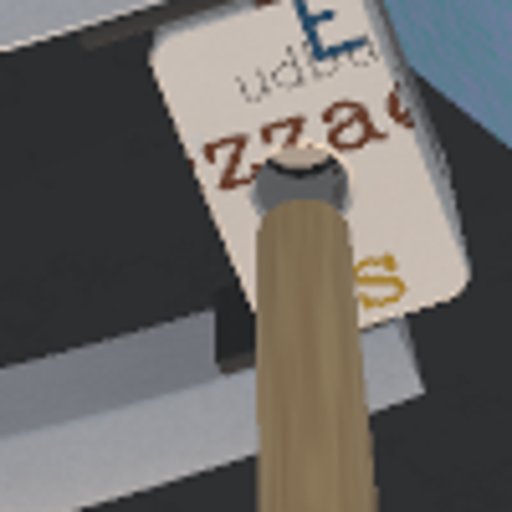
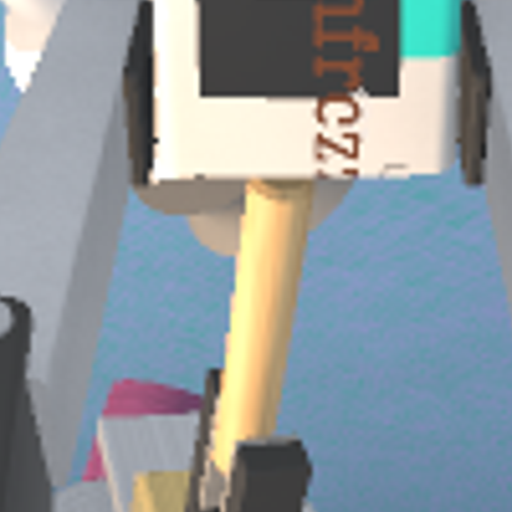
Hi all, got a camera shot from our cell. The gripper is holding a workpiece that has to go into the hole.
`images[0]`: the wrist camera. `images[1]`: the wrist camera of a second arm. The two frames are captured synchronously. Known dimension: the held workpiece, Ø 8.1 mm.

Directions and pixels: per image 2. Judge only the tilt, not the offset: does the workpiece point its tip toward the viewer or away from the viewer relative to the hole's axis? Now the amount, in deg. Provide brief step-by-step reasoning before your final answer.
Tip at (283, 176)
50 mm back along its center line: (246, 425)
If it were straight, that would be at (286, 420)
The difference has a component of 6.1 px toward the viewer
At about 4.8 px/mm, that's 6.1 / 4.8 = 1.3 mm
Its rear end leans asin(1.3 / 50) = 1° that way, so its tip points away from the viewer
Answer: Away, 1°

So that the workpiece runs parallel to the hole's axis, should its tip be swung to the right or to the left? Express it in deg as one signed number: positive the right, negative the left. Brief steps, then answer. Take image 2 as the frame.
Tip at (283, 176)
50 mm back along its center line: (246, 425)
If it were straight, that would be at (286, 420)
The difference has a component of 39.8 px to the left
At about 7.2 px/mm, that's 39.8 / 7.2 = 5.5 mm
Its rear end leans asin(5.5 / 50) = 6° that way, so its tip points to the right
Answer: -6

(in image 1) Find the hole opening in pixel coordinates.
(302, 188)

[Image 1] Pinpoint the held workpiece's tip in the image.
(303, 231)

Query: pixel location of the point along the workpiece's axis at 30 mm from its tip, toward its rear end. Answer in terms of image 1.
(313, 429)

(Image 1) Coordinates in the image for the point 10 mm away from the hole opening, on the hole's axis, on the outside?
(303, 233)

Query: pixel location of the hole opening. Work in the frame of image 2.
(296, 138)

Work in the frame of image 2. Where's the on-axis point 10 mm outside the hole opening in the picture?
(296, 198)

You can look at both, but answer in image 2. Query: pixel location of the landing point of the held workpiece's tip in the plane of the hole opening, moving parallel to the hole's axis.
(282, 141)

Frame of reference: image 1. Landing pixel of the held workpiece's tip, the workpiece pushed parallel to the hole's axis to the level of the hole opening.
(302, 205)
